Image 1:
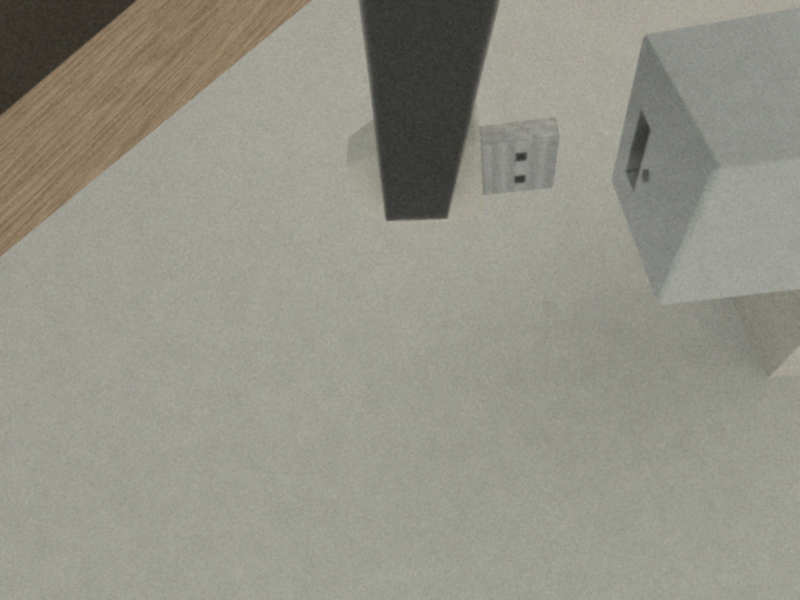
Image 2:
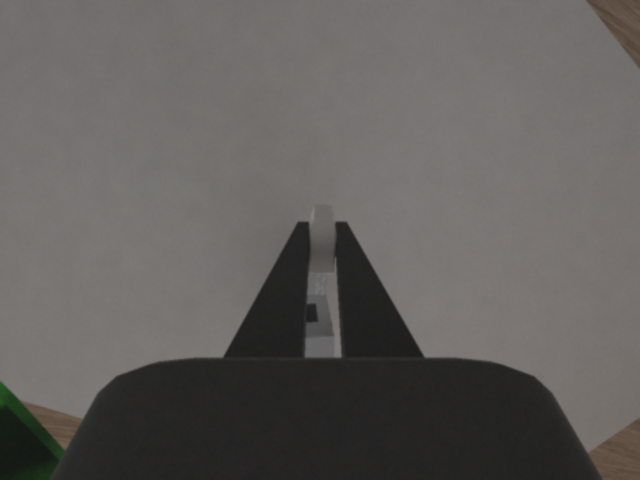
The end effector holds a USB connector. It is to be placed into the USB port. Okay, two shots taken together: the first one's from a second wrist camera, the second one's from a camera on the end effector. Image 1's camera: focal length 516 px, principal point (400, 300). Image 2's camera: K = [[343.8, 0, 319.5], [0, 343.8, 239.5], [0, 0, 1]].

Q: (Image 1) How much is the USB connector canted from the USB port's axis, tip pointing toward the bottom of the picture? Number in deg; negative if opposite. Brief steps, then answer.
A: Tip at (554, 154)
30 mm back along its center line: (375, 174)
If it were straight, that would be at (375, 181)
The difference has a component of 6.5 px toward the top of the picture
At about 5.97 px/mm, that's 6.5 / 5.97 = 1.1 mm
Its tail end leans asin(1.1 / 30) = 2° that way, so its tip points toward the bottom of the picture
Answer: 2
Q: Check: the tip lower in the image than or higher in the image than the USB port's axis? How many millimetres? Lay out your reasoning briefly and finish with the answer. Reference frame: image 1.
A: Tip at (554, 154), USB port at (637, 152)
Gap along the axis ≈ 11.7 mm
Pushed straight in, it lands at (628, 142)
Its miss has a component of 10.8 px toward the top of the picture
Scale that way ≈ 6.51 px/mm
Offset = 10.8 / 6.51 = 1.7 mm
Answer: higher, 1.7 mm
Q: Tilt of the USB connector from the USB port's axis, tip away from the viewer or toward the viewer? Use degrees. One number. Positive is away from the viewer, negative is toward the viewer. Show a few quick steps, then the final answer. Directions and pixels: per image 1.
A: Tip at (554, 154)
30 mm back along its center line: (375, 174)
If it were straight, that would be at (375, 181)
The difference has a component of 0.9 px away from the viewer
At about 0.8 px/mm, that's 0.9 / 0.8 = 1.1 mm
Its tail end leans asin(1.1 / 30) = 2° that way, so its tip points toward the viewer
Answer: -2
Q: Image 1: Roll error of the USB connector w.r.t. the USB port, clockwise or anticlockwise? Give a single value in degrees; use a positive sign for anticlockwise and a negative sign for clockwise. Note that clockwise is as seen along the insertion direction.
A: -6
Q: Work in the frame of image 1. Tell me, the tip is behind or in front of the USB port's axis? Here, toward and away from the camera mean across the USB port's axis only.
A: behind
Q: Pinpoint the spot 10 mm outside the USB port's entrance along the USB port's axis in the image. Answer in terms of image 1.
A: (570, 162)
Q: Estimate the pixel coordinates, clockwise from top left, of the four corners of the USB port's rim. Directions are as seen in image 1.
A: (640, 108), (650, 129), (633, 192), (625, 171)
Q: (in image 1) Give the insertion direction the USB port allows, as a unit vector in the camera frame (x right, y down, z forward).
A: [0.99, -0.12, -0.12]
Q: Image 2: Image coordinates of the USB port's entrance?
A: (311, 312)
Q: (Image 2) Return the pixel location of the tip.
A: (320, 286)
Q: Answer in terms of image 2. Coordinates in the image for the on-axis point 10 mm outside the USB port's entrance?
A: (310, 292)
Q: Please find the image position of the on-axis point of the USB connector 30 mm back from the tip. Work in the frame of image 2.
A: (323, 219)
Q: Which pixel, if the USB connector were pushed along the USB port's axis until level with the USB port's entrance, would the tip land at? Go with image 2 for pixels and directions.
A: (320, 309)
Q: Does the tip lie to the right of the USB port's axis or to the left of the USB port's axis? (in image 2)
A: right
